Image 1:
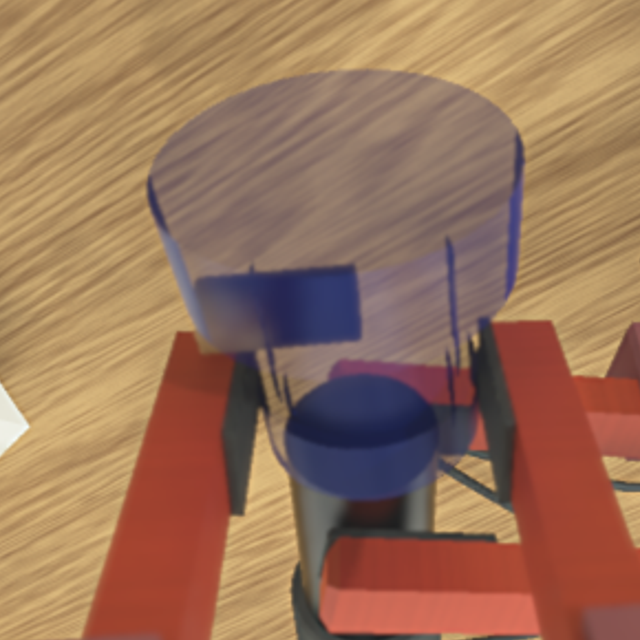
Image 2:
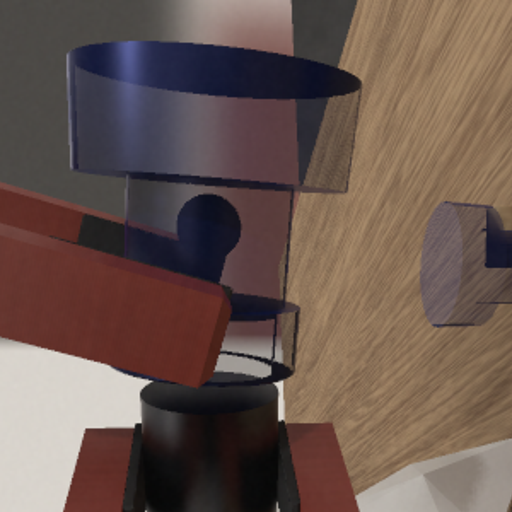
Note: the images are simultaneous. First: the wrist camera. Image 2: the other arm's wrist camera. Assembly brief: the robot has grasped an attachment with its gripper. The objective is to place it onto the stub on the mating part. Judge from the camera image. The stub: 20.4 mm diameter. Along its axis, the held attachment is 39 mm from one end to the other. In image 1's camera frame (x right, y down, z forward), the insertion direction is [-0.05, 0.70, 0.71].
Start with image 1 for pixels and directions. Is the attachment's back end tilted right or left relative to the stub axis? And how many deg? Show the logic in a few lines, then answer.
Leading end at (374, 416)
30 mm back along its center line: (347, 227)
If it were straight, that would be at (370, 239)
The difference has a component of 22.4 px left
At about 9.42 px/mm, that's 22.4 / 9.42 = 2.4 mm
Its back end leans asin(2.4 / 30) = 5° that way, so its leading end points right
So: left, 5 degrees
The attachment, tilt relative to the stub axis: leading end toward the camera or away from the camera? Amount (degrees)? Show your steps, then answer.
If it were straight, the attachment would be seen about 38° from end-on
It's seen about 43° from end-on
Its back end leans 43 - 38 = 5° away from the camera, so its leading end points toward the camera
So: toward, 5 degrees
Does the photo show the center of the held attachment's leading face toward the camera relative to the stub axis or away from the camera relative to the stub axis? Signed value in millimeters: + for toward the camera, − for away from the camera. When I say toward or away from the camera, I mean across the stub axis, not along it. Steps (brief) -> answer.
Image 1: leading end at (374, 416), stub at (362, 431)
Image 2: leading end at (201, 365), stub at (209, 391)
Let g be the gap along the axis, d the offset away from image 1's camera, and s the offset to the right in image 1
s ≈ 1.7 mm
In image 1 it looks 1.8 mm out along the axis: 0.61 g + 0.79 d - 0.01 s = 1.8
In image 2 it looks 3.7 mm out along the axis: 0.95 g - 0.31 s = 3.7
Solving: g = 4.4 mm, d = -1.1 mm
So: 1.1
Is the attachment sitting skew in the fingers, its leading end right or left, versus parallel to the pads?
right
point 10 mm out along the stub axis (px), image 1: (360, 382)
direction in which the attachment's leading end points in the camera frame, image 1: [0.04, 0.75, 0.66]
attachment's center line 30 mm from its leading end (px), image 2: (213, 145)
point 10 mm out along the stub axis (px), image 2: (208, 324)
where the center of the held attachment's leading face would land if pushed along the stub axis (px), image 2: (202, 394)
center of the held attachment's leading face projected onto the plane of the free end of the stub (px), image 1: (375, 438)
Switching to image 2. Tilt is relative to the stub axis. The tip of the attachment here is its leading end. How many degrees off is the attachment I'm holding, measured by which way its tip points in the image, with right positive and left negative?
-4°
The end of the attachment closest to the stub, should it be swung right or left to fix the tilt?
It should be swung right.
